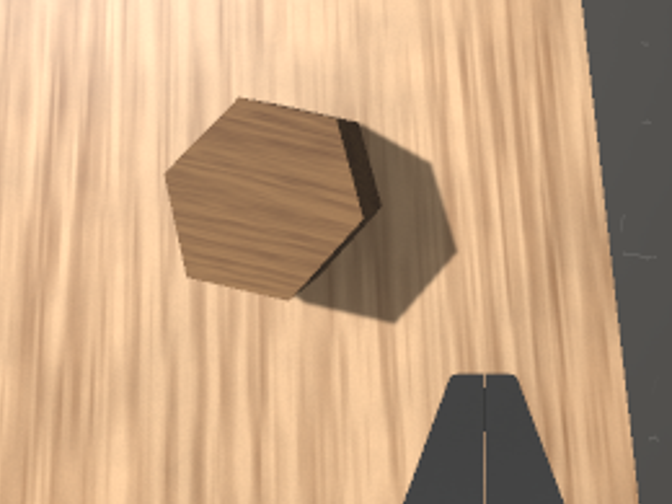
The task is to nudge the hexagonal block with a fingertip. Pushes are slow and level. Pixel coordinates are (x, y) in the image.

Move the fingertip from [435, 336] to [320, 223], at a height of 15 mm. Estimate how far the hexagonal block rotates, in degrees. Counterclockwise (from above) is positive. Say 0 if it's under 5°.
0
